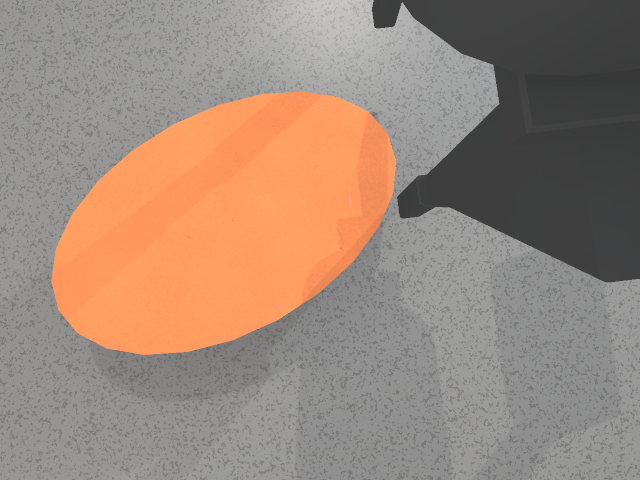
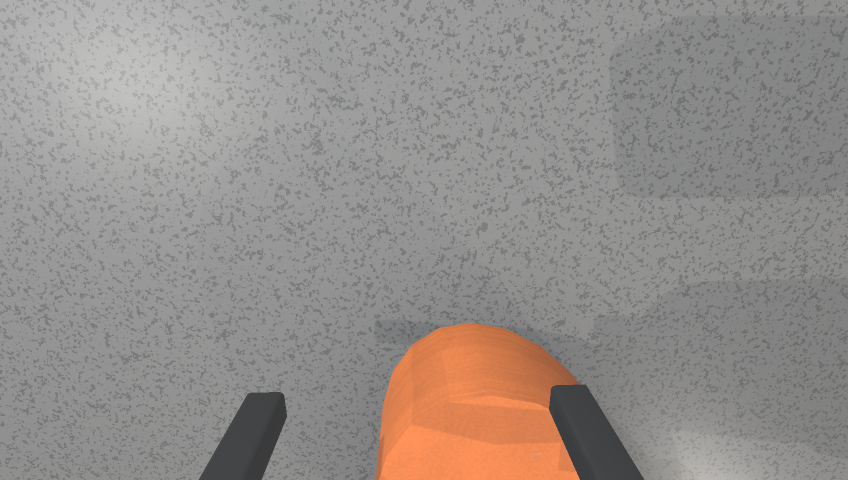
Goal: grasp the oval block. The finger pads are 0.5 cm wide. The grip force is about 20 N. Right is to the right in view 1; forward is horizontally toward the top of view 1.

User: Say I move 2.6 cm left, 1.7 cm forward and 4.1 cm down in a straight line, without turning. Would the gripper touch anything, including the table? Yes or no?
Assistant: Yes
